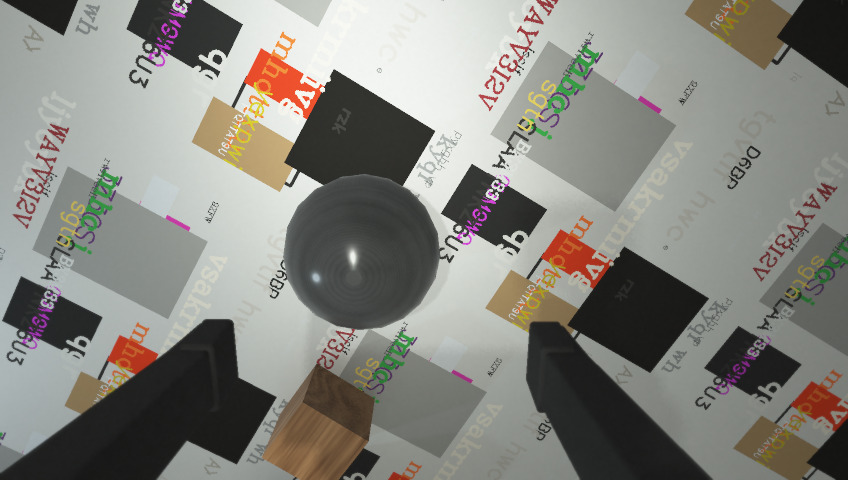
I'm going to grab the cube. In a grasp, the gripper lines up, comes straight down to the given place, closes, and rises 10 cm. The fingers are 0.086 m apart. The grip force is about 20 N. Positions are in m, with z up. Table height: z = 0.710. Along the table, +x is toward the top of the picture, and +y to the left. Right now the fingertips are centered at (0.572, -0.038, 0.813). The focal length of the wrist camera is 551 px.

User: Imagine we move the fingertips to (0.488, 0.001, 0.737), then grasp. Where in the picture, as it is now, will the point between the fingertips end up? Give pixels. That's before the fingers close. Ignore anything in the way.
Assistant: (312, 437)

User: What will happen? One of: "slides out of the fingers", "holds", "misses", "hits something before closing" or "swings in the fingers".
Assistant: holds
